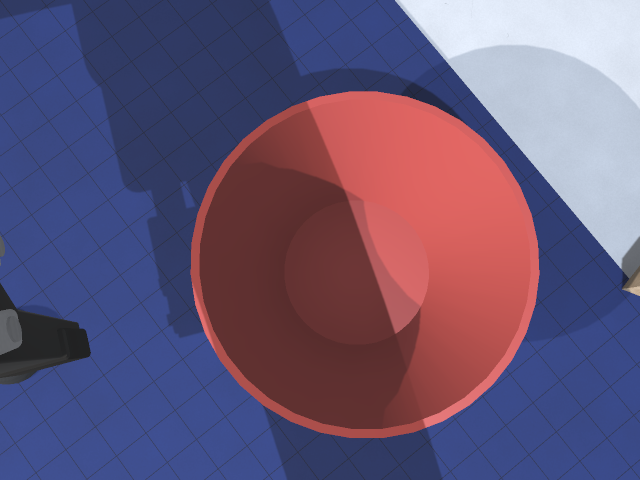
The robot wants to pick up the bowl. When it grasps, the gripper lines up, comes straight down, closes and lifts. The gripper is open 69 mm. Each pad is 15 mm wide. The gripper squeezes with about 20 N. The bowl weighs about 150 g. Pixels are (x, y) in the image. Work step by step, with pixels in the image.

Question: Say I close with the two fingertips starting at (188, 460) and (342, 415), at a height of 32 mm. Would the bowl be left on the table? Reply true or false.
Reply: Way in: a finger hits the bowl at (362, 427).
Answer: true
